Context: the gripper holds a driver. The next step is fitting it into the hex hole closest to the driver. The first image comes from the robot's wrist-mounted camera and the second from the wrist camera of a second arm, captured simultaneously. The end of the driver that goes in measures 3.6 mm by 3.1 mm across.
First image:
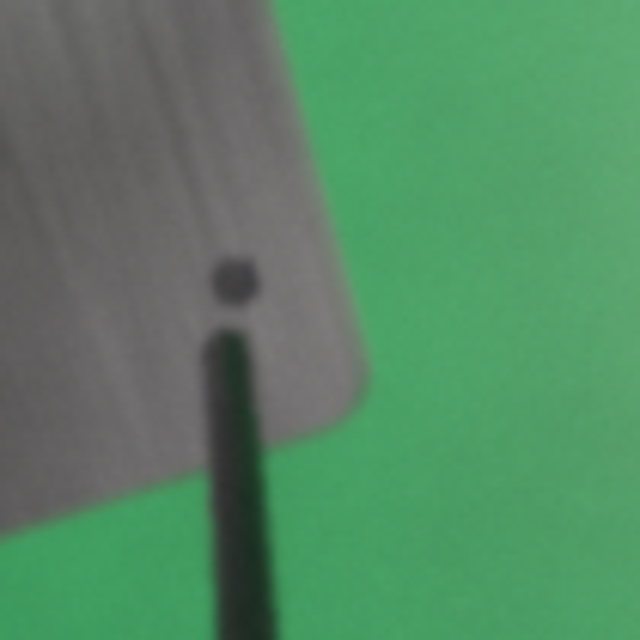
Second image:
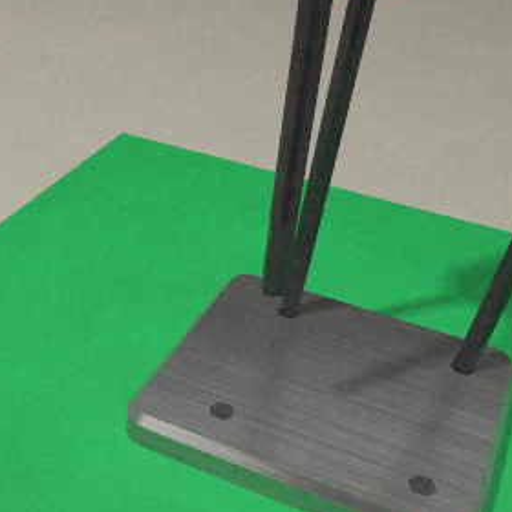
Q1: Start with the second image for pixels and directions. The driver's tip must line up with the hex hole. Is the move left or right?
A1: left
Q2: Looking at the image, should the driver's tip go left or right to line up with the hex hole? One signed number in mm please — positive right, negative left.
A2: -3.9
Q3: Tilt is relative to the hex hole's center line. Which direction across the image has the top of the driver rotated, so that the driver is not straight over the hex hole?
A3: Left
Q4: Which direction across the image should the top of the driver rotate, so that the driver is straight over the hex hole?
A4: Right
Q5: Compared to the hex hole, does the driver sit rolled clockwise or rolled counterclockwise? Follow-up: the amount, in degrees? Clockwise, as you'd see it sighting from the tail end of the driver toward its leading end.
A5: Hard to tell from this view: somewhere between 21° clockwise and 7° counterclockwise. I'd look again from closer, or from another side.
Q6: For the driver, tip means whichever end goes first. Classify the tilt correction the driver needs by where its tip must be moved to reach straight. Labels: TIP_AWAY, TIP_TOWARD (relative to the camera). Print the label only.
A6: TIP_AWAY
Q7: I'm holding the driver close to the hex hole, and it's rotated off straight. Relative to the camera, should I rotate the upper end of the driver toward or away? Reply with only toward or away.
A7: toward
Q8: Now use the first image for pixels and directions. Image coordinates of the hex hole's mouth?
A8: [235, 282]
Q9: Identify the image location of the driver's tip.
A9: [227, 349]
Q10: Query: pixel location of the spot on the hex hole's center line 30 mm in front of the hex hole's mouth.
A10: [282, 435]
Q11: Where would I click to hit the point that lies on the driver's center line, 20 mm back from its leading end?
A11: [238, 504]
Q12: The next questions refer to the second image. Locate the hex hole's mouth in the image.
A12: [222, 411]
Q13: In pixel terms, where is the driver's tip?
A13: [272, 292]
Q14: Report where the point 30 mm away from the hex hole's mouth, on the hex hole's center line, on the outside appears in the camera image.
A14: [252, 237]
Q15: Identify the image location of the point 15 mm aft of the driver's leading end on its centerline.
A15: [289, 179]
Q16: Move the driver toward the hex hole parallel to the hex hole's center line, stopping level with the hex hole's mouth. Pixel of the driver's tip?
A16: [247, 412]
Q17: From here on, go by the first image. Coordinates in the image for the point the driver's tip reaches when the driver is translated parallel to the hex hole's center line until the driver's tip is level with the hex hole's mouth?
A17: [199, 245]
